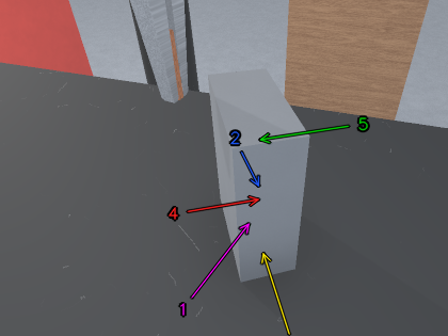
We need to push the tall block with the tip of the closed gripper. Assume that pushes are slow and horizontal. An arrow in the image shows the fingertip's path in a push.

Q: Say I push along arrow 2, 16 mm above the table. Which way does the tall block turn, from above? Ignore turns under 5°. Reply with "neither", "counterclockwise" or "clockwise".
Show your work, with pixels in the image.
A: The push goes from (241, 151) to (258, 185).
In the image, it goes mostly down.
The center of mass is at (253, 175). Projected to the push's height, it's at (253, 212).
The push's line passes right of the center of mass.
Pushing down, right of the center of mass, turns it clockwise.
Answer: clockwise
